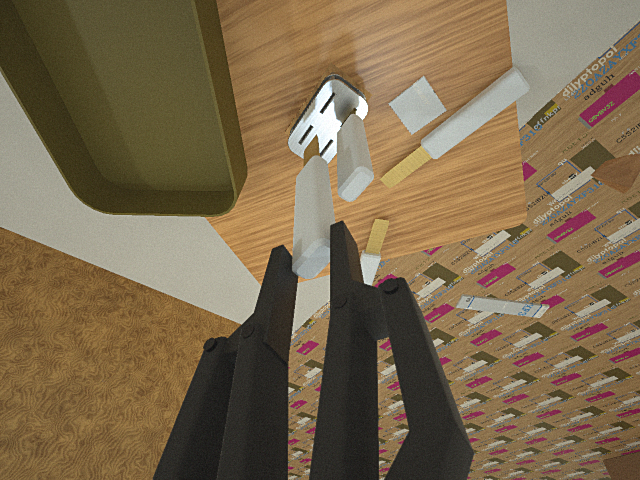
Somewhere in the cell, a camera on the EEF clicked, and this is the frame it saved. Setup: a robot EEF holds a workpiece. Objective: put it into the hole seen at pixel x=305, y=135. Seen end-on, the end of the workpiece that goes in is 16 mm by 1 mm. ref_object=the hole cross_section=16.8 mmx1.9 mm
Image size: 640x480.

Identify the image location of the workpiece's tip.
(310, 142)

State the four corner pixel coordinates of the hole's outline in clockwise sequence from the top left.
(310, 125), (312, 127), (300, 143), (299, 142)

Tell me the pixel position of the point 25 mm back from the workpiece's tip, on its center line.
(311, 155)

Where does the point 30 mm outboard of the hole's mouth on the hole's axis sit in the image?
(303, 150)

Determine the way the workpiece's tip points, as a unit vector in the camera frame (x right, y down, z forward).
[-0.04, -0.57, 0.82]

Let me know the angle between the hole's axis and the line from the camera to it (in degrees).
22

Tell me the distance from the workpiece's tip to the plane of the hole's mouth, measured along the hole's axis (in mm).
29.1

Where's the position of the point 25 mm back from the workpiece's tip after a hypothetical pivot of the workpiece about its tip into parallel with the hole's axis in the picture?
(308, 157)

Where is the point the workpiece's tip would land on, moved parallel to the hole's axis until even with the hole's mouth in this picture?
(312, 127)

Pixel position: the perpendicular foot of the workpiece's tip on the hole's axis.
(303, 150)

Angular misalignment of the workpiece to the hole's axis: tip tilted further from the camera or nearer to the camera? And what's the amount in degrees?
3° further

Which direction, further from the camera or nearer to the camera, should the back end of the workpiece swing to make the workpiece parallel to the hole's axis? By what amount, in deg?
3° further

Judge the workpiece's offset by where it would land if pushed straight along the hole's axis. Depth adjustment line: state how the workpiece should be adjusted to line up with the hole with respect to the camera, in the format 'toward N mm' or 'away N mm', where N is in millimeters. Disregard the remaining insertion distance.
away 6.9 mm

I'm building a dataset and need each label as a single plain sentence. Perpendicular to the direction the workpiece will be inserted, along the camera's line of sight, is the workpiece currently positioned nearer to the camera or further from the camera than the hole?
It is positioned nearer to the camera.

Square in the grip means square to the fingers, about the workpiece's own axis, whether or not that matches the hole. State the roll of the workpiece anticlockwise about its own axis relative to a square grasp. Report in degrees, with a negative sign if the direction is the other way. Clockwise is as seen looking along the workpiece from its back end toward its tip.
25

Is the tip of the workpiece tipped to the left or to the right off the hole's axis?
Left

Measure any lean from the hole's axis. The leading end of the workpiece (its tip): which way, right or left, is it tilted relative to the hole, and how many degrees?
Left, 3°

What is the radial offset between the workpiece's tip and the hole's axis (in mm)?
8.1
